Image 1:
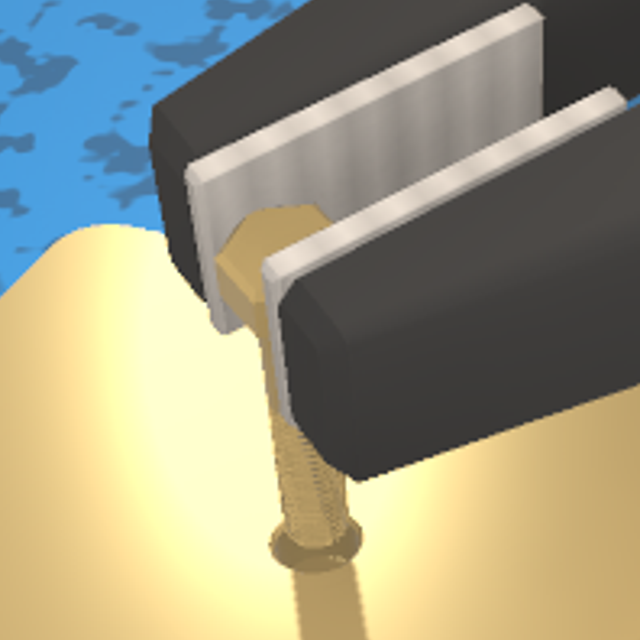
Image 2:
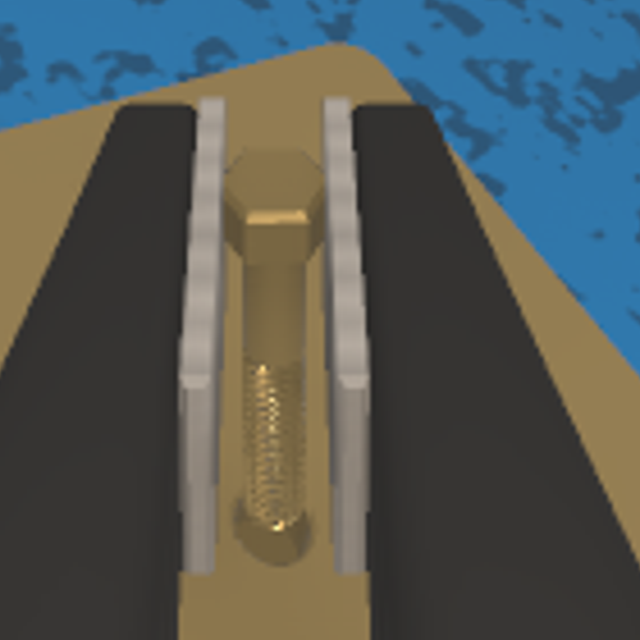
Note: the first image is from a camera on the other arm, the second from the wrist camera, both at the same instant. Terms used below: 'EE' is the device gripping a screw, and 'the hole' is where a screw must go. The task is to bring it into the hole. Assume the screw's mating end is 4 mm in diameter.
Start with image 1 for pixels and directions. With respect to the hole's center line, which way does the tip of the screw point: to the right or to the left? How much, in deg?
0°

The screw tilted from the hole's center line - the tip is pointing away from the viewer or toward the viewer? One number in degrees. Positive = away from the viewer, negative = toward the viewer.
14

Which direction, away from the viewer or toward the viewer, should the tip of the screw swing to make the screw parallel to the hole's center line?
Toward

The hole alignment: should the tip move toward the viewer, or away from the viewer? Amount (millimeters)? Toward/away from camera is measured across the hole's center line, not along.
0 mm

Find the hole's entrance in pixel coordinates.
[316, 540]

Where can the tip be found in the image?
[316, 522]

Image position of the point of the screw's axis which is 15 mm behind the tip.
[298, 367]

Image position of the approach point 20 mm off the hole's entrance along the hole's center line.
[281, 269]

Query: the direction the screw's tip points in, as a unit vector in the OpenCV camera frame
[0.00, 0.60, 0.80]

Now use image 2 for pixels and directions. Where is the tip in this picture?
[274, 502]

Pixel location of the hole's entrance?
[273, 521]

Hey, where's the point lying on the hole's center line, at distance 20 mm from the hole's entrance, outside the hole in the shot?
[348, 301]

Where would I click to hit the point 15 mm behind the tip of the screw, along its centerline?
[274, 313]

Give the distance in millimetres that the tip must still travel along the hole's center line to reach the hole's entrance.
2 mm

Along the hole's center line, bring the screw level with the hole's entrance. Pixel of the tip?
[268, 520]

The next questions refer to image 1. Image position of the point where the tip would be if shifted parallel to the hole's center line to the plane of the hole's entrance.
[319, 543]
